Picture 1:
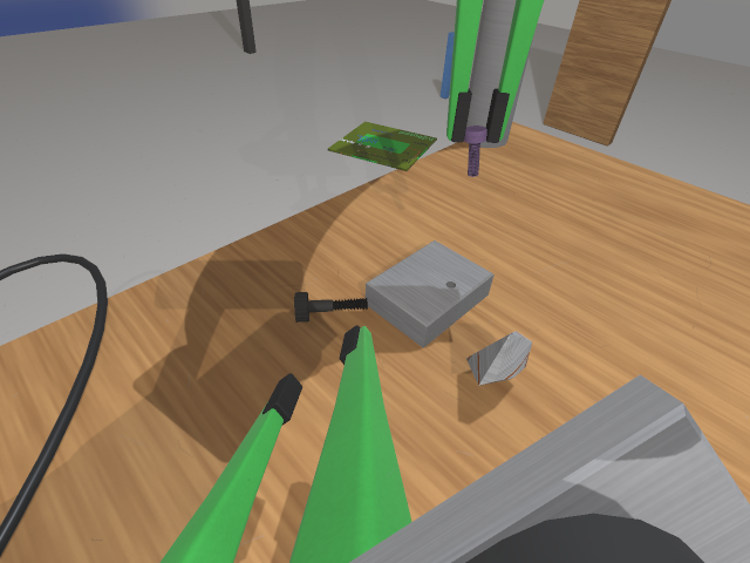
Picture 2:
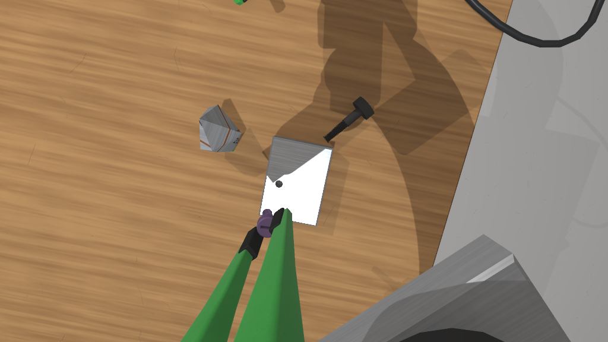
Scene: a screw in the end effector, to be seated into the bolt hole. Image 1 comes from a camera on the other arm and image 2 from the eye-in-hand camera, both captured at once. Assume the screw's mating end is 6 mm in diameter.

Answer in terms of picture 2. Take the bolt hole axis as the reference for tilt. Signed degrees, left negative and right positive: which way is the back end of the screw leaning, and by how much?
+9°

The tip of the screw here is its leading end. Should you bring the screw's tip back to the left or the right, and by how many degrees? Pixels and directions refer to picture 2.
The right, 9°

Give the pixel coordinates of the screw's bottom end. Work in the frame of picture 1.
(473, 174)

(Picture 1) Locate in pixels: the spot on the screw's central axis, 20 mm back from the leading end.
(474, 137)

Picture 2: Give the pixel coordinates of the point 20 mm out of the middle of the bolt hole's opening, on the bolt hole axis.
(276, 189)

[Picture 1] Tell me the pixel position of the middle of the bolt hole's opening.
(451, 284)

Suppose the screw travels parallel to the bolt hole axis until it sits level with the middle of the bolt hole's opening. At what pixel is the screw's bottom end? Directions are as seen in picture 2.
(279, 185)

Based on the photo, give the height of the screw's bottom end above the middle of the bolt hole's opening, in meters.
0.078 m

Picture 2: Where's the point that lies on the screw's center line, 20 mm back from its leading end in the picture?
(267, 224)

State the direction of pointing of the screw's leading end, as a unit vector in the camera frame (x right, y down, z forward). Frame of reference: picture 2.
[-0.14, -0.18, 0.97]

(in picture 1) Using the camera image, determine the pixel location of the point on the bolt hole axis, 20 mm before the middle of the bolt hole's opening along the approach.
(455, 260)

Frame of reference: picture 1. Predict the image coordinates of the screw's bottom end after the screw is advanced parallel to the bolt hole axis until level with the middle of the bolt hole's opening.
(450, 283)

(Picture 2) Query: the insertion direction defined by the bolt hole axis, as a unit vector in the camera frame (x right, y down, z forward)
[0.02, -0.17, 0.99]

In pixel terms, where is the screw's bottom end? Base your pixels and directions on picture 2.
(267, 213)

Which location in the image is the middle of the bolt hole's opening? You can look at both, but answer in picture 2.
(279, 183)

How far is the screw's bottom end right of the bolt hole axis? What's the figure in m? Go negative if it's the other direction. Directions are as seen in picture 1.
0.000

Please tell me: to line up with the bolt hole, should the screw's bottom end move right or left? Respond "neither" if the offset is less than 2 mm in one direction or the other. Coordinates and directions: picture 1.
neither
